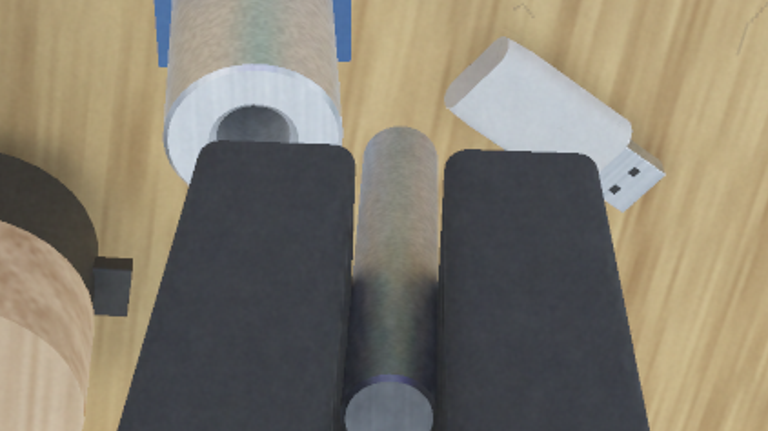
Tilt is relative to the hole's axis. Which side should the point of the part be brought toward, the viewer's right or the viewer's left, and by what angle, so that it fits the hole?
The viewer's left, 5°
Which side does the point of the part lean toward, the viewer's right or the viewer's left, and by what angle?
The viewer's right, 5°
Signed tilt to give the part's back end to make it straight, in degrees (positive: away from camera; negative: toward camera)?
+11°
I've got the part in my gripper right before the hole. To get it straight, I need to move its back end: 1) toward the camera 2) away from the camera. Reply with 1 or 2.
2
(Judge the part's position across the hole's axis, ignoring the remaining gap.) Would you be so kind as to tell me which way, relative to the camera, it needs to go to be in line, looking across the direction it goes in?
Away from the camera
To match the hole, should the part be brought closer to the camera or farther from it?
Farther
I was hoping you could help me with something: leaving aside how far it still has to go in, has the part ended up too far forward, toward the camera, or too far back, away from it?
forward
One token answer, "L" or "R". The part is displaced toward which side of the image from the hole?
R
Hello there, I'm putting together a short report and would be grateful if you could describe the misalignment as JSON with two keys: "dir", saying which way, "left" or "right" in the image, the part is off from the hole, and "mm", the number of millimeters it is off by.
{"dir": "right", "mm": 12}
